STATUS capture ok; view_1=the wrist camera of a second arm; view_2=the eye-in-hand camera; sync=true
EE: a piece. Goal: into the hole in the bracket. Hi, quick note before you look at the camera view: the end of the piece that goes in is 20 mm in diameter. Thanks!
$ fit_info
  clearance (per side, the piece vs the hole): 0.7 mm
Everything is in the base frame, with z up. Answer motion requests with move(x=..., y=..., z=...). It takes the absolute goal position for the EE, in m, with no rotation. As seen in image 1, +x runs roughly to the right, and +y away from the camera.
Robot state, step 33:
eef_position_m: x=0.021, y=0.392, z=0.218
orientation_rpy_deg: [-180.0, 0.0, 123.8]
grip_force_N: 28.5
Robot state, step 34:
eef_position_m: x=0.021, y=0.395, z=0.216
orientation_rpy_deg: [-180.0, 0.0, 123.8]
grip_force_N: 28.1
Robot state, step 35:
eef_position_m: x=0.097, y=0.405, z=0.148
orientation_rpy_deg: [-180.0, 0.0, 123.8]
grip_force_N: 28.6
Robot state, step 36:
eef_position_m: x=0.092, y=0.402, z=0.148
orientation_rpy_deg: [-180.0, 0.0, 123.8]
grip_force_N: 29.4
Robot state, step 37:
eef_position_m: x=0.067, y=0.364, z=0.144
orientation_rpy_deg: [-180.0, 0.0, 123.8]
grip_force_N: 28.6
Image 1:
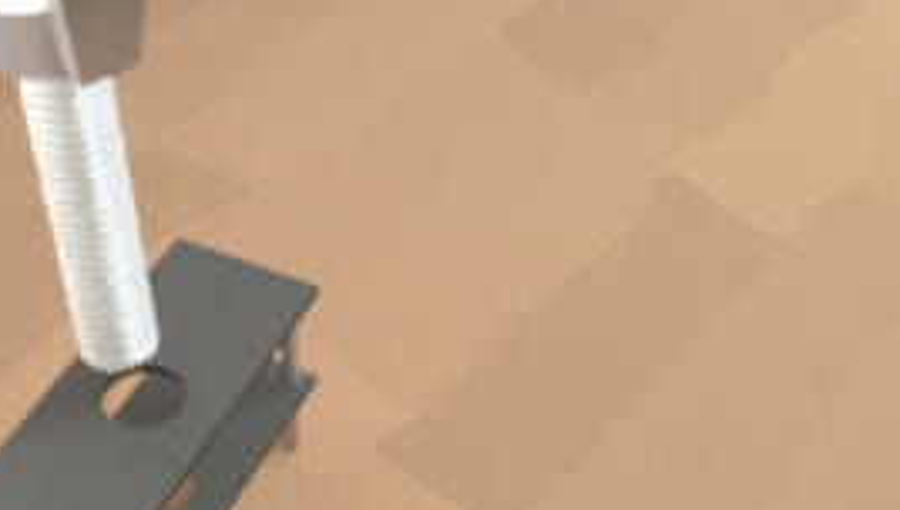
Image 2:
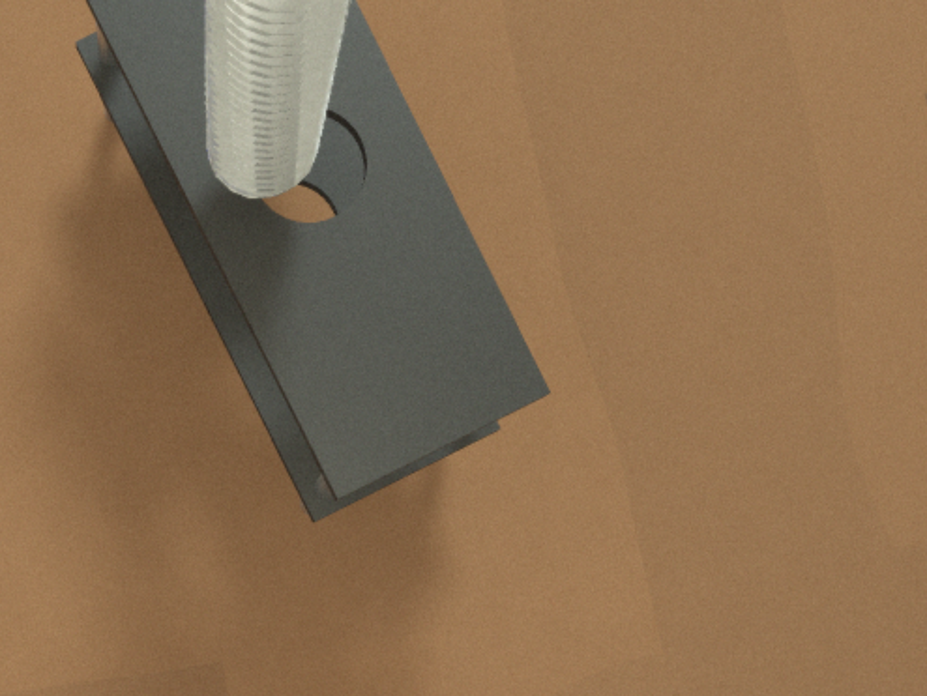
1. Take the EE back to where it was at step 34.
move(x=0.021, y=0.395, z=0.216)
